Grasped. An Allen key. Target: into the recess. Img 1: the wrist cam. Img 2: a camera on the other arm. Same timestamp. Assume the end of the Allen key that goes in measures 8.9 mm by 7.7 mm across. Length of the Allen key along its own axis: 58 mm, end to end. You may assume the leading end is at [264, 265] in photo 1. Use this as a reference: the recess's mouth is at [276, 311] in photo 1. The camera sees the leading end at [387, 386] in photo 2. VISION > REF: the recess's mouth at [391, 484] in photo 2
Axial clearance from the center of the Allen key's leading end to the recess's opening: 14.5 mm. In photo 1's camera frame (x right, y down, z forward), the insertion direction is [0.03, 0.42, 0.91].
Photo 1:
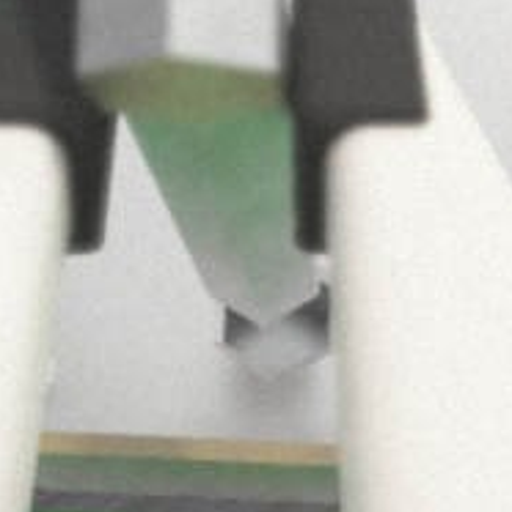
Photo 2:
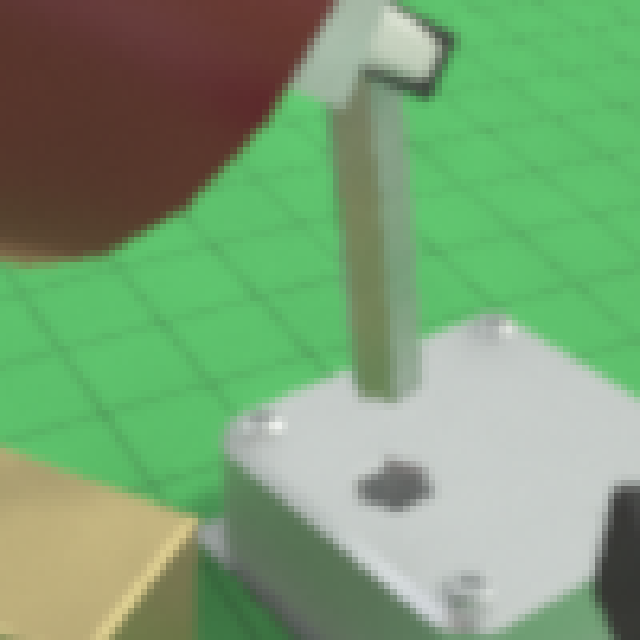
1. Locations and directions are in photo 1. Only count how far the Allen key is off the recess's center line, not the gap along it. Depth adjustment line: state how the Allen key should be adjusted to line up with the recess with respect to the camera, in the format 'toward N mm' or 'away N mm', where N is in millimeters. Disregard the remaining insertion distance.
away 0.7 mm
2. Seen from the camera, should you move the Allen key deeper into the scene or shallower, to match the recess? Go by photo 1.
Deeper
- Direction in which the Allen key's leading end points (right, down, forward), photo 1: [0.06, 0.34, 0.94]
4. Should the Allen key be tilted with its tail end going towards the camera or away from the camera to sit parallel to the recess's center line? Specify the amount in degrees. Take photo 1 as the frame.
5° away
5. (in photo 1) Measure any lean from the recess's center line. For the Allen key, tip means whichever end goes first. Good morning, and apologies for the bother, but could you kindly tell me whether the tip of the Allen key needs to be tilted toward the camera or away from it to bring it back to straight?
Toward
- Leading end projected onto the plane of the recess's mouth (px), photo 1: [268, 320]
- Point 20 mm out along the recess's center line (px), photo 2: [397, 346]
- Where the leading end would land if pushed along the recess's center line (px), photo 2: [383, 484]
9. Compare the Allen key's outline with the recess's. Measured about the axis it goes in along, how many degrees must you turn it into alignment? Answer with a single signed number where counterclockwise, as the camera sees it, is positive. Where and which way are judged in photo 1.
-3 degrees
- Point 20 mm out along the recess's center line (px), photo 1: [271, 230]
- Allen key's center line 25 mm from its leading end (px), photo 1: [236, 171]
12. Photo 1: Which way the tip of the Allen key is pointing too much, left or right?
It points too much to the right.
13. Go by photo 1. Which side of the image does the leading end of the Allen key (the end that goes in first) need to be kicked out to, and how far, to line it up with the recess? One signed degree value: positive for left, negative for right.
2°
